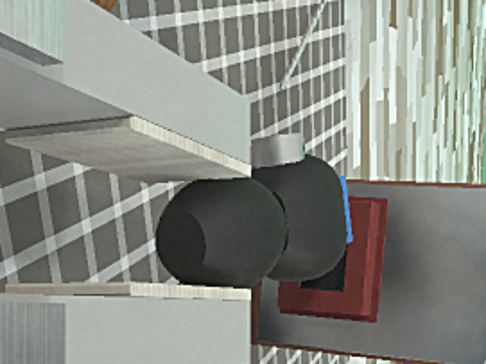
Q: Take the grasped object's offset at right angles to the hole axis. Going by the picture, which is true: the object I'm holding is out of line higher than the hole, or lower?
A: higher
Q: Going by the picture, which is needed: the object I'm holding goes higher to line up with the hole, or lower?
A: lower
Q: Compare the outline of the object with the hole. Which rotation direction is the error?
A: Counterclockwise
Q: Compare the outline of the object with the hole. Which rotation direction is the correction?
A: Clockwise
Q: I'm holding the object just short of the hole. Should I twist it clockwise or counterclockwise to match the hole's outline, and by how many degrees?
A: Clockwise, 9 degrees.
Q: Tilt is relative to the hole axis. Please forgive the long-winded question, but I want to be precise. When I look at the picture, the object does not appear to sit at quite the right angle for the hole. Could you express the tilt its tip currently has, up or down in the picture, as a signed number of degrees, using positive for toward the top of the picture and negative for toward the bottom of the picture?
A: +10°
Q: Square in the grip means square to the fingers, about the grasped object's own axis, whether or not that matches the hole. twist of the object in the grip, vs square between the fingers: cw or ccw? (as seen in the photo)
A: ccw
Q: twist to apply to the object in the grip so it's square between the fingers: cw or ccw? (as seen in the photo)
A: cw
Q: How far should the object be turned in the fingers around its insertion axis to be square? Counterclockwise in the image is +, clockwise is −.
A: -3°
